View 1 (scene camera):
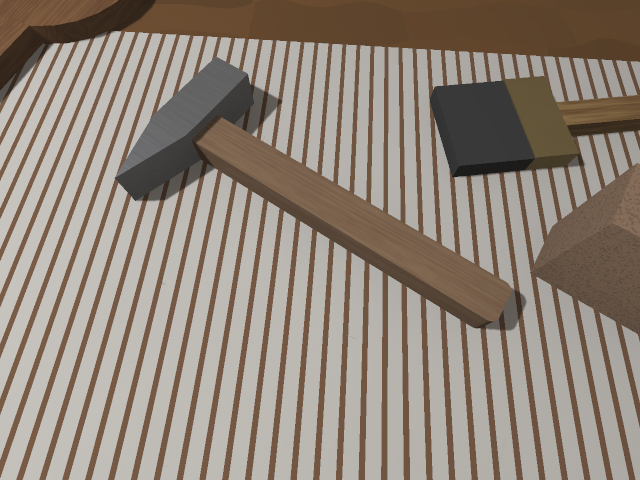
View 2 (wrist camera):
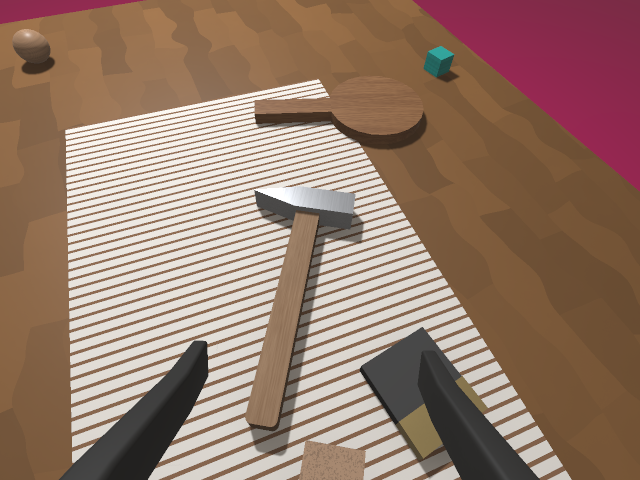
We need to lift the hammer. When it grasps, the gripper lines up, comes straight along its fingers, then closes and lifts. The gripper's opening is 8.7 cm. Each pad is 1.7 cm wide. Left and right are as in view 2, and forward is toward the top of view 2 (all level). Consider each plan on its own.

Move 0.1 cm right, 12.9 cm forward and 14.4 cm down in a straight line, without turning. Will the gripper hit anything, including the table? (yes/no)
yes

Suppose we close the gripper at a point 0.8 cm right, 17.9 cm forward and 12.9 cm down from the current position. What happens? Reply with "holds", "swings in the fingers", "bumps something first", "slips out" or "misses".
holds

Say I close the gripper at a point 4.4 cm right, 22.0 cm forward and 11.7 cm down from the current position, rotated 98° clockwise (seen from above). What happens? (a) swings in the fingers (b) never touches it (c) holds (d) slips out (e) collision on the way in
e
